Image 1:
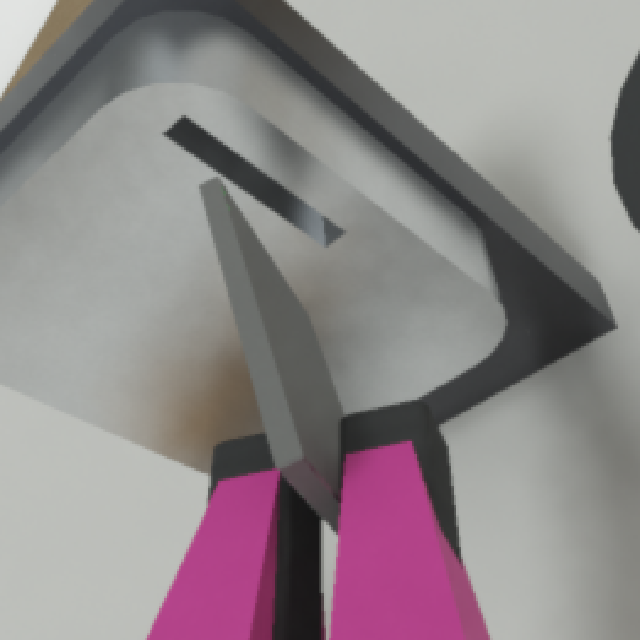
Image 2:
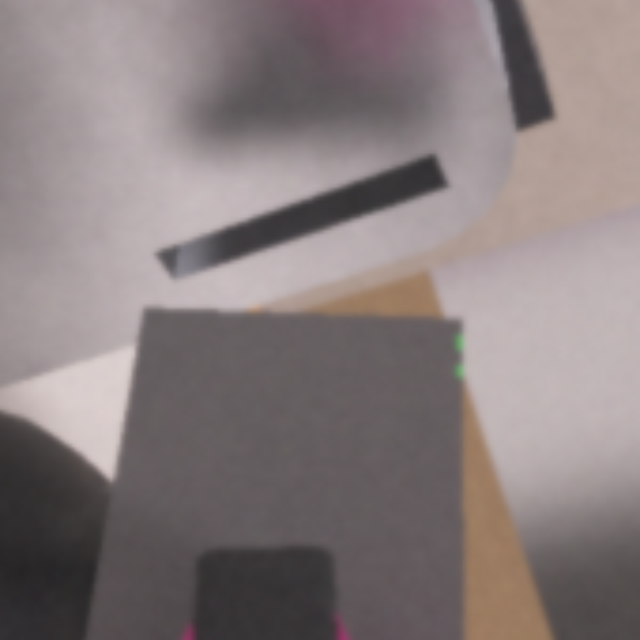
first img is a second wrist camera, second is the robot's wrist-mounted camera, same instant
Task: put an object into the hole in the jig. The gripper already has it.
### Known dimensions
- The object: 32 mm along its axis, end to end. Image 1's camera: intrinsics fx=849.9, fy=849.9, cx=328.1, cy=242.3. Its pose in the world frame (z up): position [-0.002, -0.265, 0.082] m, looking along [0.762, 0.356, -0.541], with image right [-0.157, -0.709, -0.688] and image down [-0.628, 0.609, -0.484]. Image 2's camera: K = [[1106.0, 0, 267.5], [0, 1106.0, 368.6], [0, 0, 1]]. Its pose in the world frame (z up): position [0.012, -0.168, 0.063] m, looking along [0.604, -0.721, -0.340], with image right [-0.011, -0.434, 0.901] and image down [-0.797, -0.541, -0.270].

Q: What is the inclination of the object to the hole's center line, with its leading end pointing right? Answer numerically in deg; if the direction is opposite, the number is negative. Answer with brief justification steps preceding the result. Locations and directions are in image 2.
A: Leading end at (301,318)
10 mm back along its center line: (291,434)
If it were straight, that would be at (297,418)
The difference has a component of 5.7 px left
At about 14.19 px/mm, that's 5.7 / 14.19 = 0.4 mm
Its rear end leans asin(0.4 / 10) = 2° that way, so its leading end points right
So: 2
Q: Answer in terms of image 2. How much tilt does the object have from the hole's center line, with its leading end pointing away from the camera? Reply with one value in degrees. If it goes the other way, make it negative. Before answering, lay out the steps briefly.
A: If it were straight, the object would be seen about 44° from end-on
It's seen about 56° from end-on
Its rear end leans 56 - 44 = 12° farther from the camera, so its leading end points closer to the camera
So: -12
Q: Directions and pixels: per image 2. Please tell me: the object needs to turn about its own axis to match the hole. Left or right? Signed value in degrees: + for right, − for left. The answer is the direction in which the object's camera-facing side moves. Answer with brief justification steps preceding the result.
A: Across its leading end, its midline runs from (145,313) to (460,324)
Matched to the hole, that would run from (166,347) to (453,287)
So it's rolled about 23° right
So: -23
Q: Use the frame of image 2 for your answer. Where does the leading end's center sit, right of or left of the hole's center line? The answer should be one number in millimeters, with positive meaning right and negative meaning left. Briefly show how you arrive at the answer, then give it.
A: Leading end at (301,318), hole at (296,221)
Gap along the axis ≈ 11.8 mm
Pushed straight in, it lands at (304,220)
Its miss has a component of 7.6 px right
Scale that way ≈ 12.0 px/mm
Offset = 7.6 / 12.0 = 0.6 mm
So: 0.6
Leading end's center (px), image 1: (258,255)
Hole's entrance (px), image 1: (260,186)
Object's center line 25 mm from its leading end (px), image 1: (323,454)
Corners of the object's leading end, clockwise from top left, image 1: (197,184), (217,174), (309,315), (292,323)
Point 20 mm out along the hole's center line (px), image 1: (262,319)
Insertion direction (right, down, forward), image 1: [-0.07, -0.70, 0.71]
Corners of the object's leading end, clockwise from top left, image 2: (143,305), (462,316), (459,332), (147,321)
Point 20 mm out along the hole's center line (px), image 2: (289,399)
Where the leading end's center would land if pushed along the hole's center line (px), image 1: (257,182)
